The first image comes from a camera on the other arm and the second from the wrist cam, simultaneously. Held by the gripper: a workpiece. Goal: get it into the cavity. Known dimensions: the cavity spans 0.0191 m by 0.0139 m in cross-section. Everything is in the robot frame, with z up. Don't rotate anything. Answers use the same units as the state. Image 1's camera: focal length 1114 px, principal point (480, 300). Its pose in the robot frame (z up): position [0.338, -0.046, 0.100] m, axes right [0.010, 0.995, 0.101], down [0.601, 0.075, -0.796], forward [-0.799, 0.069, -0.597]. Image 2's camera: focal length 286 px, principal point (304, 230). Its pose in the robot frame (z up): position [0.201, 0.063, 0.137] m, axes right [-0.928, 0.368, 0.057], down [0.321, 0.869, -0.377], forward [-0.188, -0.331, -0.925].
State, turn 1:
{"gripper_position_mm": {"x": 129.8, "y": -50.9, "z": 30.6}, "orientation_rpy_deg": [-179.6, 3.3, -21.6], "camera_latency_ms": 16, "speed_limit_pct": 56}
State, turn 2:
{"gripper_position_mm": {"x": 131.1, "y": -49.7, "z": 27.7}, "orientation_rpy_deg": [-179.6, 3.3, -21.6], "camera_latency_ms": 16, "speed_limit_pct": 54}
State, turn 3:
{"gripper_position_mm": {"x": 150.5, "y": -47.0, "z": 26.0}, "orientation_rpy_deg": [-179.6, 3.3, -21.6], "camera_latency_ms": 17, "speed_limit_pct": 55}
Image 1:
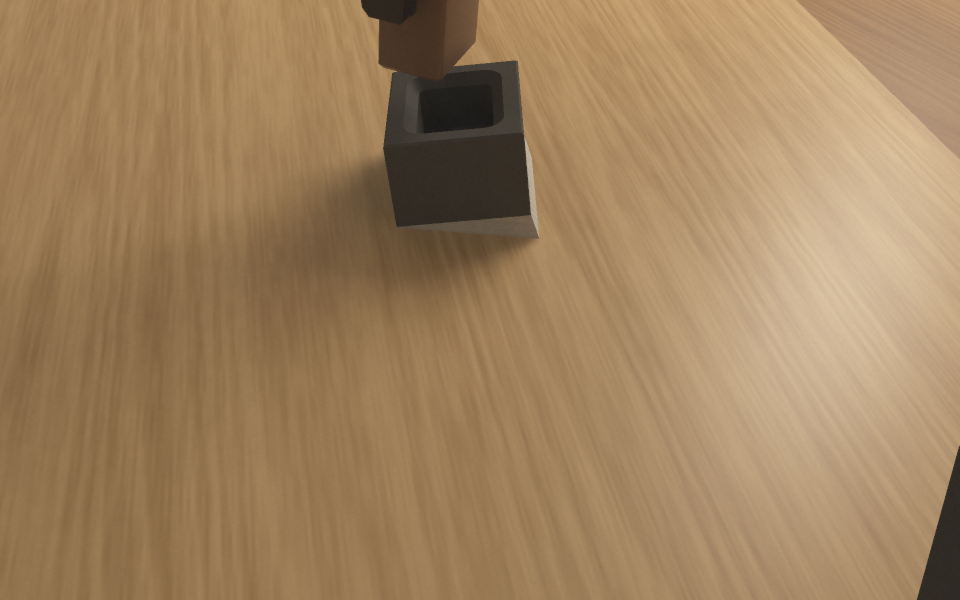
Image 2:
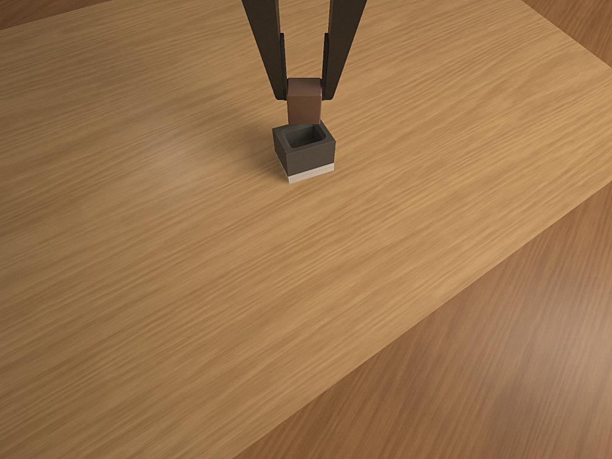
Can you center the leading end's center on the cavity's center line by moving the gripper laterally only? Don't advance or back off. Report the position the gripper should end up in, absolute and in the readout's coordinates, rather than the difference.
{"x": 152.8, "y": -43.2, "z": 26.8}

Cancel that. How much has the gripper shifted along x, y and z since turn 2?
{"x": 19.4, "y": 2.7, "z": -1.7}
